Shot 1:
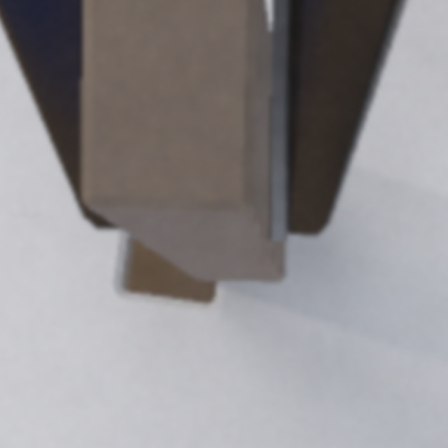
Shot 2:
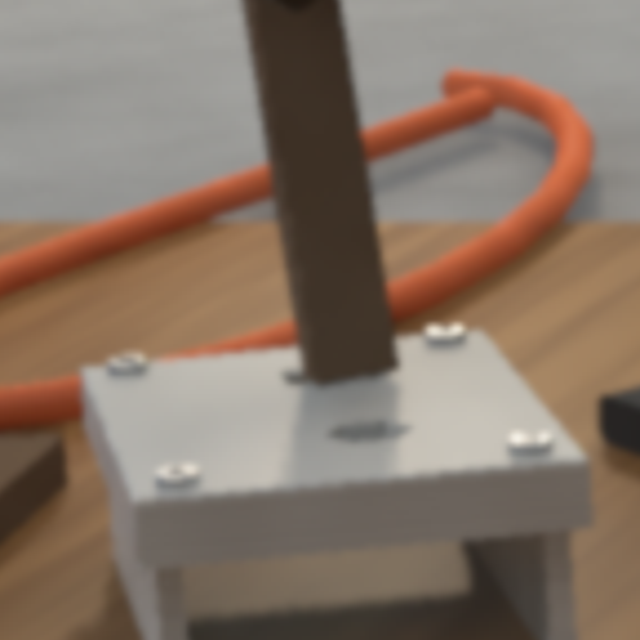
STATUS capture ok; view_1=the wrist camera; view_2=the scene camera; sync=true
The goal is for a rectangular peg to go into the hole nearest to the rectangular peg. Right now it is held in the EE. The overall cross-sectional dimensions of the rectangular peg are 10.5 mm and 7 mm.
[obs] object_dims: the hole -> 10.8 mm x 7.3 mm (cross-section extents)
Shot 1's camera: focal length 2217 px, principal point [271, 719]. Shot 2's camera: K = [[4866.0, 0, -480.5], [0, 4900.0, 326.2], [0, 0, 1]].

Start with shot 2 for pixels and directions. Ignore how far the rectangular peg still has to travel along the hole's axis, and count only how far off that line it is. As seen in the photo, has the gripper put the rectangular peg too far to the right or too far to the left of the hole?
It has put it too far to the right.
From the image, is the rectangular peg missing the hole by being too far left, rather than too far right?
No
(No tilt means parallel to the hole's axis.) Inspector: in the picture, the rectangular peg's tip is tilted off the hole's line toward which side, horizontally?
Right
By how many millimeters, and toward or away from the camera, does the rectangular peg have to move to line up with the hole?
4.5 mm away from the camera.
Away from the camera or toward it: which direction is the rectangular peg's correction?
Away from the camera.
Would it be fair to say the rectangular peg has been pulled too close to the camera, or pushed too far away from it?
pulled
